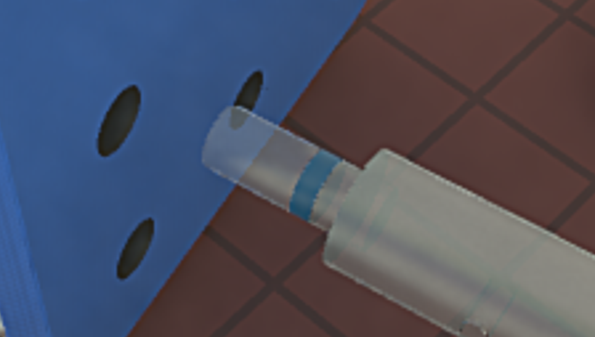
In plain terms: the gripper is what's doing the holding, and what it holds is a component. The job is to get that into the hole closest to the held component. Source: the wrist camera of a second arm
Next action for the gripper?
Shift the component 3.5 mm toward the bottom of the picture and 4.6 mm nearer to the camera. Then guide it straight in.

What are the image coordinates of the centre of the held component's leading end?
(219, 135)

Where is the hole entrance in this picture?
(119, 121)

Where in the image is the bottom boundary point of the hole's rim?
(102, 156)

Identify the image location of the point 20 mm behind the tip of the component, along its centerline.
(377, 218)

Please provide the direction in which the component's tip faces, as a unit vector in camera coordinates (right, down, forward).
[-0.83, -0.46, 0.32]

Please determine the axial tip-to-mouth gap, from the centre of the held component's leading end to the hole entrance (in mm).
9.6

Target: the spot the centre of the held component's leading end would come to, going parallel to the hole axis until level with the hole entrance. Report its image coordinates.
(146, 100)

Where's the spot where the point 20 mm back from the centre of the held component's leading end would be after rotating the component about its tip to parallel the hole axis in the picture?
(380, 212)
